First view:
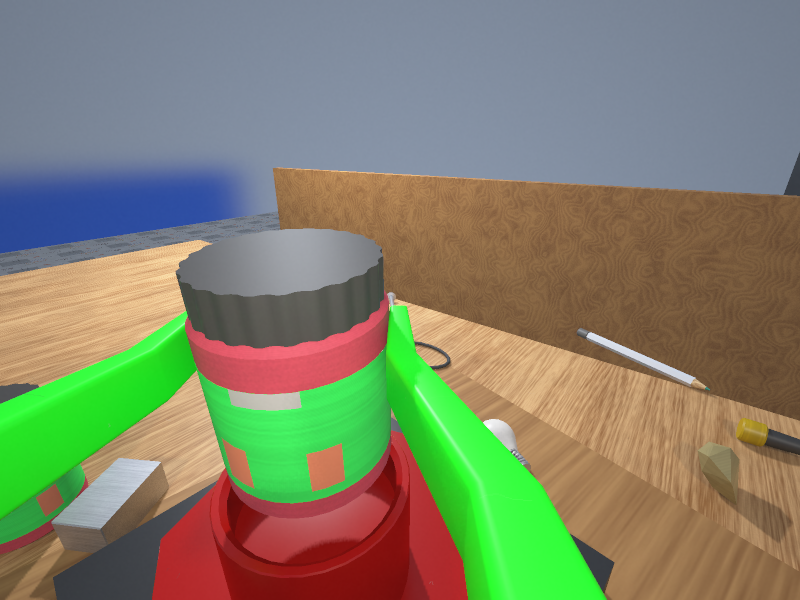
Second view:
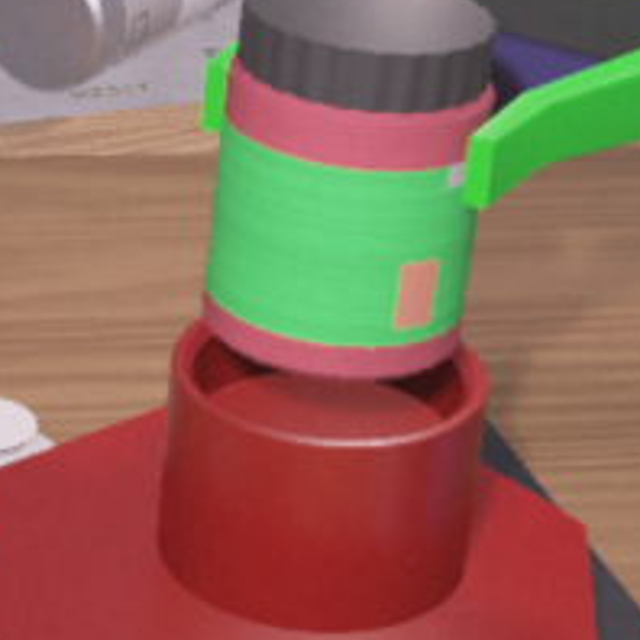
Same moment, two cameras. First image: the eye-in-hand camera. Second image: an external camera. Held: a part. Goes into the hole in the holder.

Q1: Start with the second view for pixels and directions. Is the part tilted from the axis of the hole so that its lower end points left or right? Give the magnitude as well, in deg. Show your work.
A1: Lower end at (329, 328)
50 mm back along its center line: (359, 95)
If it were straight, that would be at (352, 100)
The difference has a component of 6.1 px right
At about 5.15 px/mm, that's 6.1 / 5.15 = 1.2 mm
Its back end leans asin(1.2 / 50) = 1° that way, so its lower end points left
=> Left, 1°
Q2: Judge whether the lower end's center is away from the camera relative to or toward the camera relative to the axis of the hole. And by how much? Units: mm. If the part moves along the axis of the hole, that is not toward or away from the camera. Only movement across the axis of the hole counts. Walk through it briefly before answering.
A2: The second view: lower end at (329, 328), hole at (330, 366)
The first view: lower end at (313, 447), hole at (314, 475)
Let g be the gap along the axis, d the offset away from the second view's camera, and s the offset to the right in the second view
s ≈ -0.9 mm
In the second view it looks 7.6 mm out along the axis: 0.88 g + 0.47 d = 7.6
In the first view it looks 8.6 mm out along the axis: 0.69 g - 0.72 d - 0.07 s = 8.6
Solving: g = 9.9 mm, d = -2.4 mm
=> Toward, 2.4 mm
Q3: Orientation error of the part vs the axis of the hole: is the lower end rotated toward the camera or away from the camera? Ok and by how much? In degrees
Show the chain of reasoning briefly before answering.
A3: If it were straight, the part would be seen about 62° from end-on
It's seen about 66° from end-on
Its back end leans 66 - 62 = 4° away from the camera, so its lower end points toward the camera
=> Toward, 4°
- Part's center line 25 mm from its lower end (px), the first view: (304, 387)
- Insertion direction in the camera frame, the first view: [0.00, 0.92, 0.38]
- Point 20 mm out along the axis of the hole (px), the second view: (338, 278)
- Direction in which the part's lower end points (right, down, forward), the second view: [-0.12, 0.94, 0.33]
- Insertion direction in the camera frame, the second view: [-0.09, 0.92, 0.38]
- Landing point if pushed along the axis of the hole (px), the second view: (325, 371)
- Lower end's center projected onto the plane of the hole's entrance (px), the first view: (315, 469)
